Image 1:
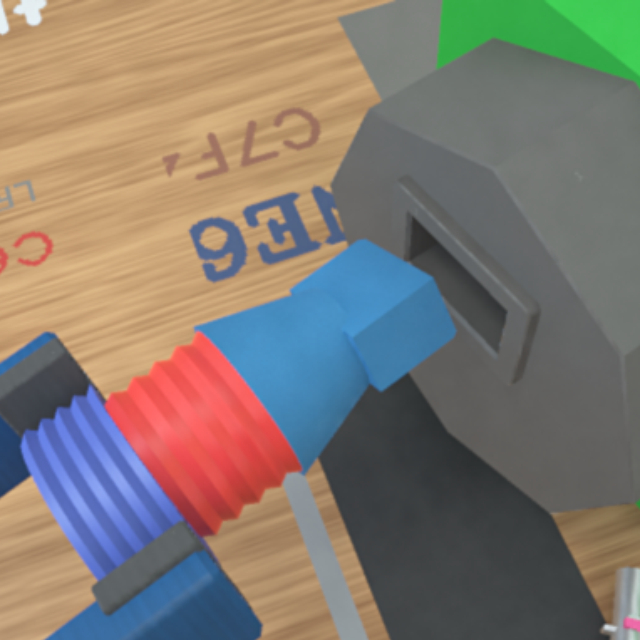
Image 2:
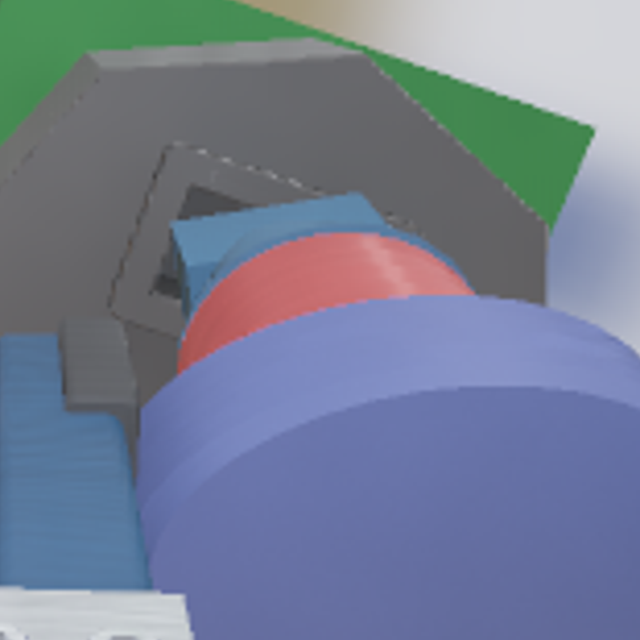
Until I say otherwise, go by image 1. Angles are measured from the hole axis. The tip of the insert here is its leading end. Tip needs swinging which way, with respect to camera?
Away from the camera.

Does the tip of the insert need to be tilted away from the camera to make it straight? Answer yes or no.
yes

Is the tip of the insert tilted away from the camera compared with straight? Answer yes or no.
no

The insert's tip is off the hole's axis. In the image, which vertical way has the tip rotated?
Up

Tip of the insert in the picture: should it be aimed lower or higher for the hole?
lower

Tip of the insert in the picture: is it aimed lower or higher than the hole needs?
higher

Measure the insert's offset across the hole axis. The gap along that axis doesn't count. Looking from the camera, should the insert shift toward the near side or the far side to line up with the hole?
Far side

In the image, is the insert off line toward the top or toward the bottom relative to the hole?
Toward the top

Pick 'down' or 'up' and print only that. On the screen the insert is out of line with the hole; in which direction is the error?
up
